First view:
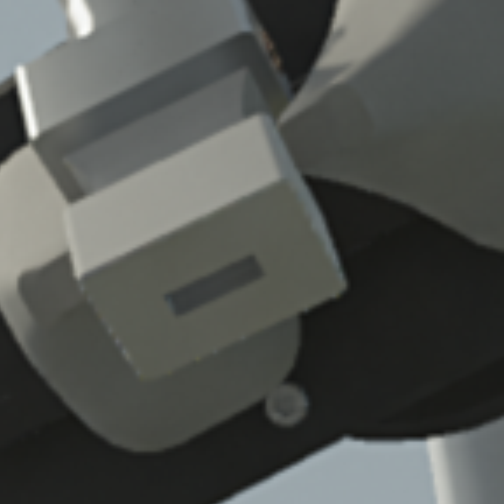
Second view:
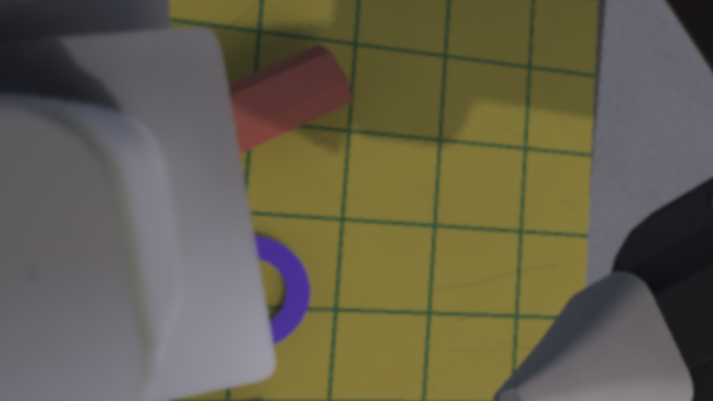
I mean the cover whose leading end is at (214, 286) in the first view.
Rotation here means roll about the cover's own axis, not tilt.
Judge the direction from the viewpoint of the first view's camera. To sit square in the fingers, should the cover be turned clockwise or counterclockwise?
Counterclockwise
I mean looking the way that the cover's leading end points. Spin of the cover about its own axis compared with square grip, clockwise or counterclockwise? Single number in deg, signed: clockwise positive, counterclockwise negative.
-9.1
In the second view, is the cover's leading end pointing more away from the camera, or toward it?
Away
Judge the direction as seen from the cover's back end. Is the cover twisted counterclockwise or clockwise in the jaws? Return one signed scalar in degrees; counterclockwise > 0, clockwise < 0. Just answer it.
9.1
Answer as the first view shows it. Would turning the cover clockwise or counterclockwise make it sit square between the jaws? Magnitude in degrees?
9.1° counterclockwise
